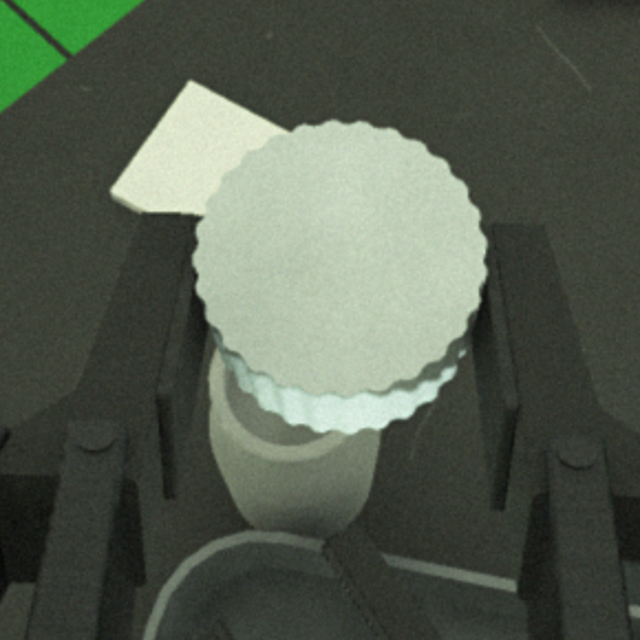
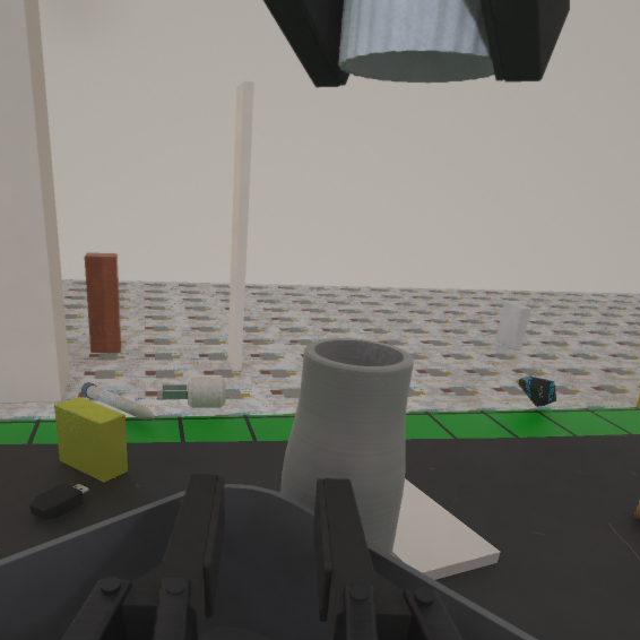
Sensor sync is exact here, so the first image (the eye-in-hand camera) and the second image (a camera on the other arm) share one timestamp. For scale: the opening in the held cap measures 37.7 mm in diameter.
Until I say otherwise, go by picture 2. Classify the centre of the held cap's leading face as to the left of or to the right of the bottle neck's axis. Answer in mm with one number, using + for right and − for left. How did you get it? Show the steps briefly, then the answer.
Bottom at [420, 68], bottle neck at [358, 352]
Gap along the axis ≈ 78.7 mm
Pushed straight on, it lands at [377, 364]
Its miss has a component of 20.4 px right
Scale that way ≈ 3.16 px/mm
Offset = 20.4 / 3.16 = 6.5 mm
So: 6.5

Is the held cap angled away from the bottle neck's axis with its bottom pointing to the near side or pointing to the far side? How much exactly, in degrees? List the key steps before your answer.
If it were straight, the held cap would be seen about 98° from end-on
It's seen about 100° from end-on
Its upper end leans 100 - 98 = 2° to the far side, so its bottom points to the near side
So: 2 degrees to the near side

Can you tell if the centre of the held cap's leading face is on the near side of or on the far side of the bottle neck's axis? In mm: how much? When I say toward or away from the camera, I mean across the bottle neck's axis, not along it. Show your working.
Picture 2: bottom at [420, 68], bottle neck at [358, 352]
Picture 1: bottom at [342, 301], bottle neck at [290, 378]
Let g be the gap along the axis, d the offset away from picture 2's camera, and s the offset to the right in picture 2
s ≈ 6.4 mm
In picture 2 it looks 72.6 mm out along the axis: 0.96 g + 0.27 d = 72.6
In picture 1 it looks 10.8 mm out along the axis: 0.25 g + 0.93 d + 0.29 s = 10.8
Solving: g = 78.9 mm, d = -11.6 mm
So: 11.6 mm to the near side
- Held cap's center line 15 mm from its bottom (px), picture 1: [340, 267]
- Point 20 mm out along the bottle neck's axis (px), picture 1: [287, 353]
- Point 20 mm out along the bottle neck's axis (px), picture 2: [366, 291]
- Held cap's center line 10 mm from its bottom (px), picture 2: [426, 21]
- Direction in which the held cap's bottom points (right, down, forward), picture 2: [-0.05, 0.92, 0.39]
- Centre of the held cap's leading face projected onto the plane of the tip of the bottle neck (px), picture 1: [338, 413]

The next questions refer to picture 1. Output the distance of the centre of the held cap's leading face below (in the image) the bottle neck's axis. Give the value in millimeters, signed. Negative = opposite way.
7.7
